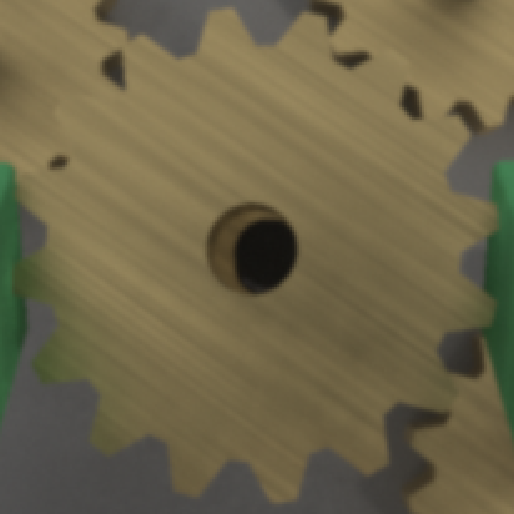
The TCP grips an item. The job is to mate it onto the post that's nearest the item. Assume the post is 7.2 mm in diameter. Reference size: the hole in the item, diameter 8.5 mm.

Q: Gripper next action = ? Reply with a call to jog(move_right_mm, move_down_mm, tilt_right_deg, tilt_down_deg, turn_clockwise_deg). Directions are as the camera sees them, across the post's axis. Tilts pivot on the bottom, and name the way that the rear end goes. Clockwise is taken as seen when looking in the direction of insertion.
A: jog(1.2, -0.3, 3, 1, 0)
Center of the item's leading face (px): (256, 254)
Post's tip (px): (268, 252)
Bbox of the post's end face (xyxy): [233, 217, 303, 288]
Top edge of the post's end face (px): (268, 217)
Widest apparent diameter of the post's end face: 71 px
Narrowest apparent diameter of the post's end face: 70 px
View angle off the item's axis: 4.0°
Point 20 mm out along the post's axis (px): (271, 244)

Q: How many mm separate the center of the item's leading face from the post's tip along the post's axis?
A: Can't tell exactly when looking along the axis: about 0 to 11 mm. A look from the side would settle it.
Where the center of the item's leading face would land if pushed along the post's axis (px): (256, 255)
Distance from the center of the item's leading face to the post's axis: 1.2 mm
